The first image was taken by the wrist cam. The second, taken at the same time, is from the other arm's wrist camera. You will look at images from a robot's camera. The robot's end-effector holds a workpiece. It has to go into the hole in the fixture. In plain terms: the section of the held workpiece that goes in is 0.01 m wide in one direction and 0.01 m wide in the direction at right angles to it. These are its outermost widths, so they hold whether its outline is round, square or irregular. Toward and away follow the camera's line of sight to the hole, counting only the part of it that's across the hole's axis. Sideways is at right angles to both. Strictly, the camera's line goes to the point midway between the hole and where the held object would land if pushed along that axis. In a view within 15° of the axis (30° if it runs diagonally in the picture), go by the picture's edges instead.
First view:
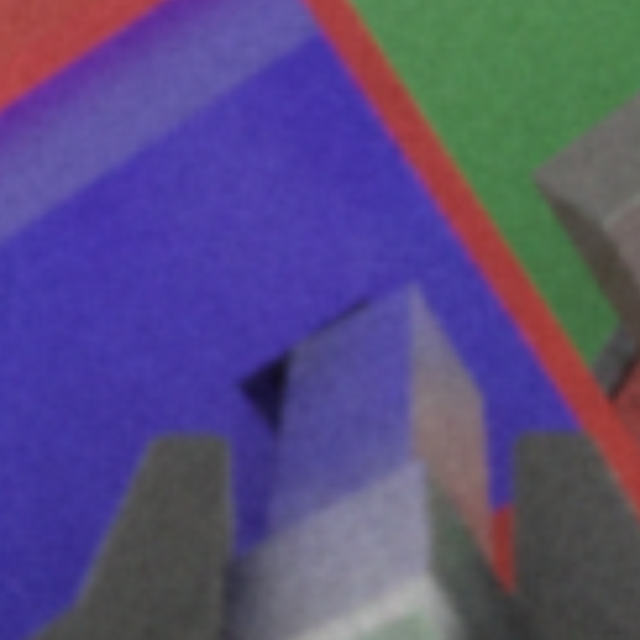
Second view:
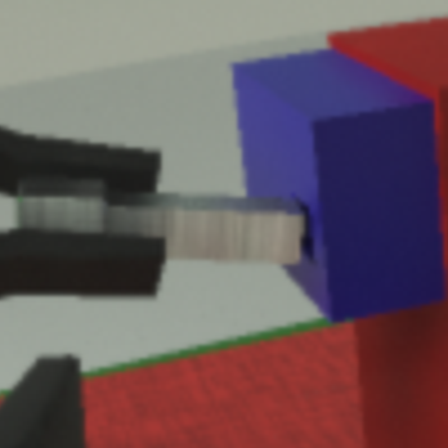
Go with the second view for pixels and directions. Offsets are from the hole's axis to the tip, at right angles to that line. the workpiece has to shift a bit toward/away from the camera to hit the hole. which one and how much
away, 4.3 mm
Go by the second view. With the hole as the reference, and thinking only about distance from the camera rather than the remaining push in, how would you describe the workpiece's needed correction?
Further from the camera
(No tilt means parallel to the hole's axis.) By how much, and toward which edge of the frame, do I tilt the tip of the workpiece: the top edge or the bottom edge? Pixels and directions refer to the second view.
13° toward the top edge
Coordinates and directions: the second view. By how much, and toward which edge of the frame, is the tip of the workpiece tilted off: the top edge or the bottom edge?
13° toward the bottom edge
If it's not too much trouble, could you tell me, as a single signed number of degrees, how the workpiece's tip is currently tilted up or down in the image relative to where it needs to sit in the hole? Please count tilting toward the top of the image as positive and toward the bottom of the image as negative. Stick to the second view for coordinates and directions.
-13°
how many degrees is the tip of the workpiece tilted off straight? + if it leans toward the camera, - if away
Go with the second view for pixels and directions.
+5°
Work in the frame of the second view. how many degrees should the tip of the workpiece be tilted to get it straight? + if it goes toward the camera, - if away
-5°
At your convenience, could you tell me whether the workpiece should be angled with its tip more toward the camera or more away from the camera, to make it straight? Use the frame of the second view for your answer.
Away
